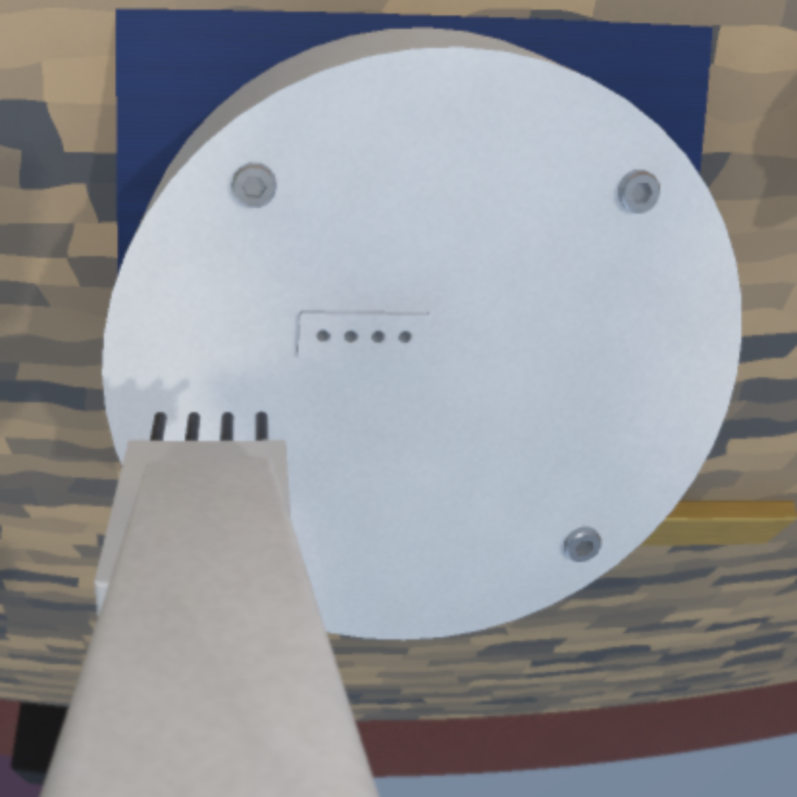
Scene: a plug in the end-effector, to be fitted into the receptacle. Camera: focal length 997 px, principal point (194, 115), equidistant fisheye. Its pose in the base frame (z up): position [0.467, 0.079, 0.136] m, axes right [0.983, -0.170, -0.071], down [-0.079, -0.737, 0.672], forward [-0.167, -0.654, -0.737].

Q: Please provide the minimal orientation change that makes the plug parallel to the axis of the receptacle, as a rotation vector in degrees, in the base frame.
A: [0, -1, 1]
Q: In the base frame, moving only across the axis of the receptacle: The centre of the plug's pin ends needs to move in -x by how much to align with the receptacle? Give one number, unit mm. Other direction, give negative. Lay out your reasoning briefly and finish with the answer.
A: Move right ≈ 17.9 mm, along [1.00, -0.07, -0.04]
Move away from the camera ≈ 2.0 mm, along [-0.04, -0.85, 0.53]
x: 17.9 × 1.0 + 2.0 × -0.04 = 17.8 mm
Final answer: -17.8
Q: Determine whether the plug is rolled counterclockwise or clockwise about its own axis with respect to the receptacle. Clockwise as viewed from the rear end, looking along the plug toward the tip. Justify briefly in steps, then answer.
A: Across its tip, its midline runs from (154, 417) to (267, 417)
Matched to the receptacle, that would run from (154, 415) to (267, 418)
So it's rolled about 2° counterclockwise
Final answer: Counterclockwise
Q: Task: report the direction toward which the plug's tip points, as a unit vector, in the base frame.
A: [-0.10, -0.52, -0.85]
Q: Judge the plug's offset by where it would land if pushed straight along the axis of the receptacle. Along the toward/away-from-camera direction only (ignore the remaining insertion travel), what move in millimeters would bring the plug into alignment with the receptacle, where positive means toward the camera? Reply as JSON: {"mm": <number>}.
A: {"mm": -2.0}
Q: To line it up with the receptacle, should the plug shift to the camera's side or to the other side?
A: the other side
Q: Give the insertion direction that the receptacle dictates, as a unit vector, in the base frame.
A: [-0.07, -0.53, -0.85]
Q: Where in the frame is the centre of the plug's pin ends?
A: (210, 417)
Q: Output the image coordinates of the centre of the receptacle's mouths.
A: (364, 337)
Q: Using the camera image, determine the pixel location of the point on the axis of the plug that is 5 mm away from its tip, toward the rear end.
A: (209, 440)
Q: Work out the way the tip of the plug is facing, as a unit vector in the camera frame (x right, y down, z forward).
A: [0.05, -0.18, 0.98]
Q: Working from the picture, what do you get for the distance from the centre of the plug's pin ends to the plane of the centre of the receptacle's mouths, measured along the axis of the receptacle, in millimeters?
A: 24.3 mm
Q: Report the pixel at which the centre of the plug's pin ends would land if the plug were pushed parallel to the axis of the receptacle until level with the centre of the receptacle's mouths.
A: (222, 329)
